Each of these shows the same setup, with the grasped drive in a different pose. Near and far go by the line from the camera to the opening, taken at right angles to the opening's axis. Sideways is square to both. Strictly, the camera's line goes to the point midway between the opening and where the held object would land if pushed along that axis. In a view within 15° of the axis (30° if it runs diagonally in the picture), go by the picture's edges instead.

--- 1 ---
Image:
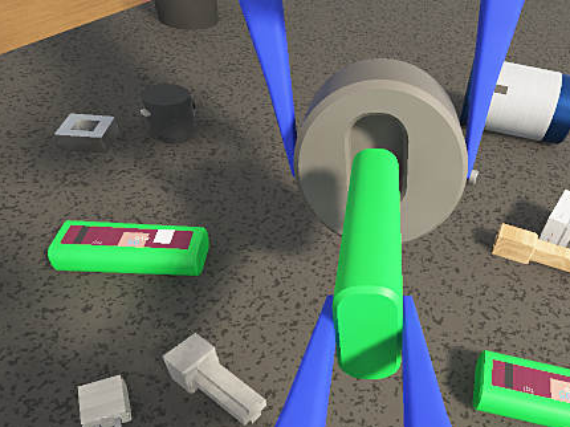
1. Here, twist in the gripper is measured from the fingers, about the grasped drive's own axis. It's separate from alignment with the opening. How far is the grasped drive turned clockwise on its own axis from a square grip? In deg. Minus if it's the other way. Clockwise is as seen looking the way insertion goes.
0.0

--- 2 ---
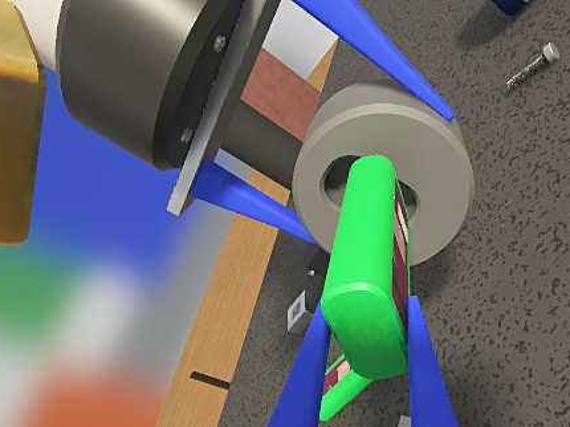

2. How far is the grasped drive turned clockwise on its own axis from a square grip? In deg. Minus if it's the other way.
-17.3

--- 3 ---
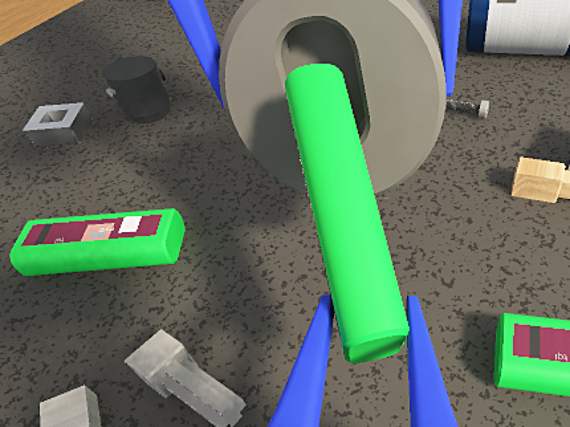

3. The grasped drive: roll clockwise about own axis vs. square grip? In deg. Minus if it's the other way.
+3.7

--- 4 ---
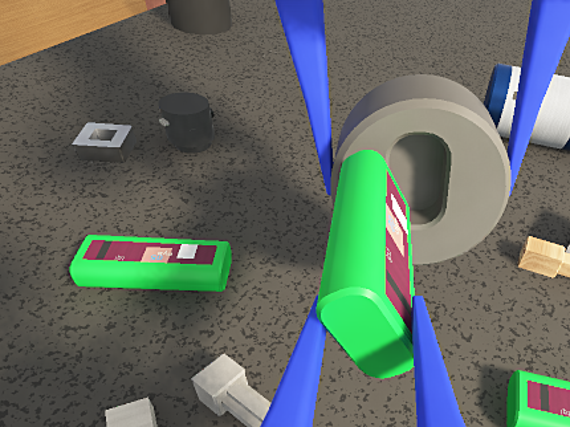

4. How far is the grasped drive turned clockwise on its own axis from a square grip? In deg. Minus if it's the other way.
-27.3
